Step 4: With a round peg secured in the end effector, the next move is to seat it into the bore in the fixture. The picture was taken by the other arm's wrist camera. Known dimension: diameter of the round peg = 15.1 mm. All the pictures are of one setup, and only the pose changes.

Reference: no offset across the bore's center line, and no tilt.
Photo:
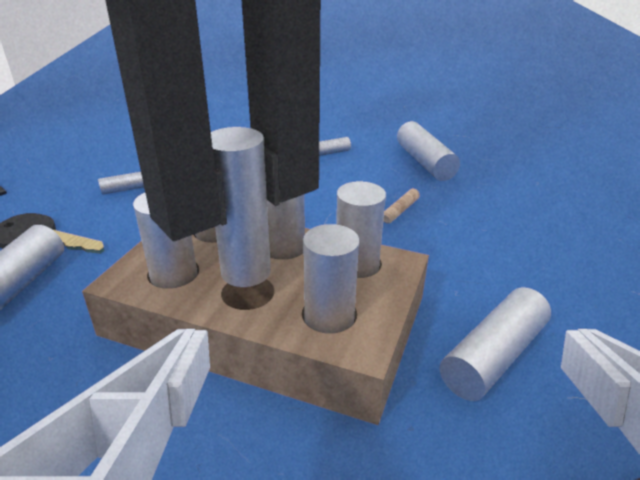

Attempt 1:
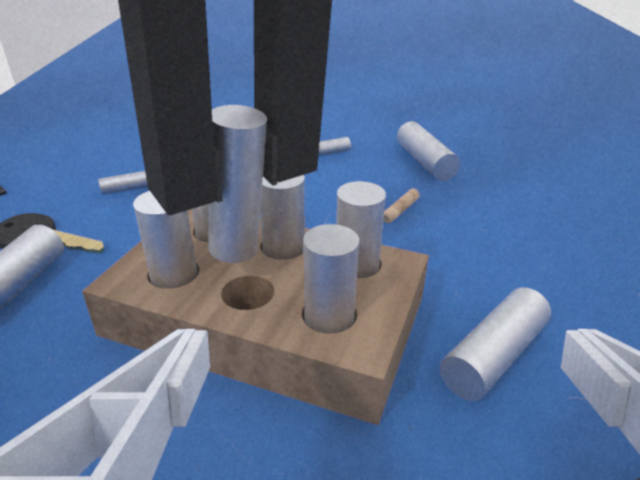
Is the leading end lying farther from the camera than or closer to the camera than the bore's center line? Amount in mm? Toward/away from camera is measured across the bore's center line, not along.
7.2 mm farther
